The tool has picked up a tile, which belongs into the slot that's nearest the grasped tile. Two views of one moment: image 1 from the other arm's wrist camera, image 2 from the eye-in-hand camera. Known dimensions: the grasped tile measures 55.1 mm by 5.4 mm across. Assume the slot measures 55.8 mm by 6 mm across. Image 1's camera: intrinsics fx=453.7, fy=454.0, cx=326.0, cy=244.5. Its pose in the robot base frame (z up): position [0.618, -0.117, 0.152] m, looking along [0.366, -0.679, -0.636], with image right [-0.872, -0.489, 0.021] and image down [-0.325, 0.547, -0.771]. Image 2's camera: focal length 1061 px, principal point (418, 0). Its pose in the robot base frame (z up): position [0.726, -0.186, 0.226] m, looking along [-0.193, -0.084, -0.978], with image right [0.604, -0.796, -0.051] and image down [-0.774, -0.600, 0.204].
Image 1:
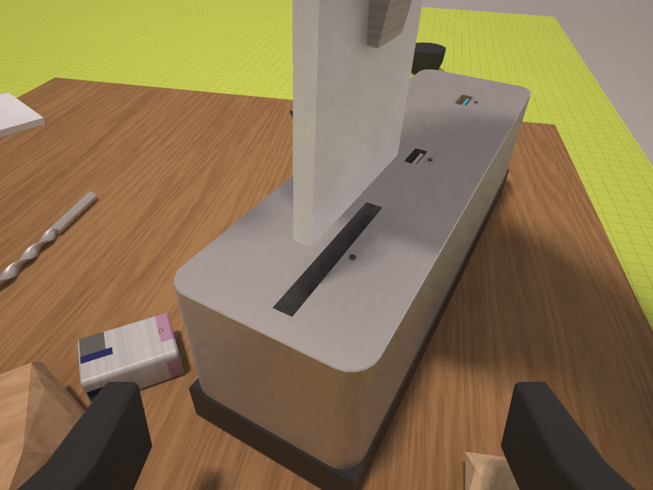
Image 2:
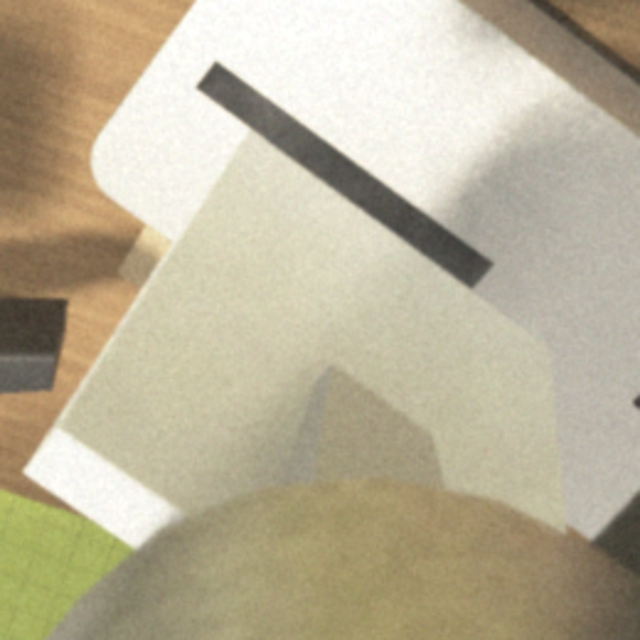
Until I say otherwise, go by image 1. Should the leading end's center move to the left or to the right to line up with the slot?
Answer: left
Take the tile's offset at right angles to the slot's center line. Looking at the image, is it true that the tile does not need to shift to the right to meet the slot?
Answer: Yes
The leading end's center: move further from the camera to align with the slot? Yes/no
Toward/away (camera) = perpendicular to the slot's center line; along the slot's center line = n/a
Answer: no
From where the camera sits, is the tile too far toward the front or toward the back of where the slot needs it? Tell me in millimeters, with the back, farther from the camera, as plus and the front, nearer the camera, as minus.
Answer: +9.3 mm
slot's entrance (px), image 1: (334, 250)
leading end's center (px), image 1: (352, 192)
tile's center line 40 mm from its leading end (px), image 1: (366, 47)
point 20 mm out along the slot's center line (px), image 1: (337, 193)
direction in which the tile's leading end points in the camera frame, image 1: [-0.05, 0.76, 0.65]
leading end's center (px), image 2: (390, 252)
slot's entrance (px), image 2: (345, 176)
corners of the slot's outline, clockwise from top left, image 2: (215, 58), (494, 263), (472, 290), (193, 87)
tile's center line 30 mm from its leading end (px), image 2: (367, 366)
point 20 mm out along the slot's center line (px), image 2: (329, 228)
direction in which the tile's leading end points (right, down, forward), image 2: [0.07, -0.23, 0.97]
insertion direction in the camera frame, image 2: [0.05, -0.20, 0.98]
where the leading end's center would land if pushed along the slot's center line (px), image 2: (397, 212)
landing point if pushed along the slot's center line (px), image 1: (349, 232)
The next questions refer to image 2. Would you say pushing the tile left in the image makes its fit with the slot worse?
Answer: No
